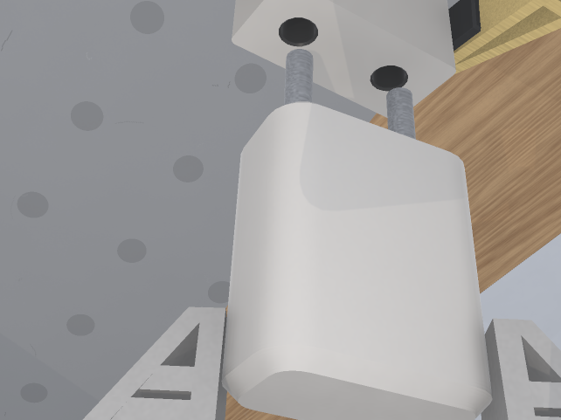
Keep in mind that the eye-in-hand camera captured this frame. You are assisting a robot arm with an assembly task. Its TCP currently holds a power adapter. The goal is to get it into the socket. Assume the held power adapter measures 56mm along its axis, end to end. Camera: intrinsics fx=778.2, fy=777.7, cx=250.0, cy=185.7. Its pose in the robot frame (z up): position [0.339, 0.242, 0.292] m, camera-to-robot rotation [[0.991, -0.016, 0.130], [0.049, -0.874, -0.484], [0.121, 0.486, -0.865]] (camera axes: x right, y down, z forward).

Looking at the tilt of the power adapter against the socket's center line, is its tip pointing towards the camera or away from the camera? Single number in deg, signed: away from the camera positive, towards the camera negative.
0
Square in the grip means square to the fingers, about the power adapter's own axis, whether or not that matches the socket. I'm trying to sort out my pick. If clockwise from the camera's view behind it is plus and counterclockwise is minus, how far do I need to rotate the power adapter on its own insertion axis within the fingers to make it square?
-27°
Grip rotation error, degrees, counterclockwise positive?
-27°
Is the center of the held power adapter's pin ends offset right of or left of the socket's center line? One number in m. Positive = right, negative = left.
0.001
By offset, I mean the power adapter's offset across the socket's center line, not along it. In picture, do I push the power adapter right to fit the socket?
No
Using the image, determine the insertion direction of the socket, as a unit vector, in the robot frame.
[0.15, 0.44, -0.89]
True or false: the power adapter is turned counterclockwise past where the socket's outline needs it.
True
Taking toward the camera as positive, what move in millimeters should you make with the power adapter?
1 mm
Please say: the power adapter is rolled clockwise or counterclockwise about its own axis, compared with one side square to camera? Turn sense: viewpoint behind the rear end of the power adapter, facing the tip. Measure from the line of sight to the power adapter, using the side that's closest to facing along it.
Clockwise
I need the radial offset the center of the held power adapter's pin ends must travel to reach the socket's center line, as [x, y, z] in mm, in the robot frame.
[-1.0, 0.5, 0.1]
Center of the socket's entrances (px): (345, 56)
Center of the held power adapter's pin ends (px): (350, 75)
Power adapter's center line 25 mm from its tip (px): (352, 200)
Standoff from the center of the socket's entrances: 0.004 m
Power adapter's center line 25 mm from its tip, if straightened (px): (352, 200)
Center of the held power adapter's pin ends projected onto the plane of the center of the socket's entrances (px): (350, 58)
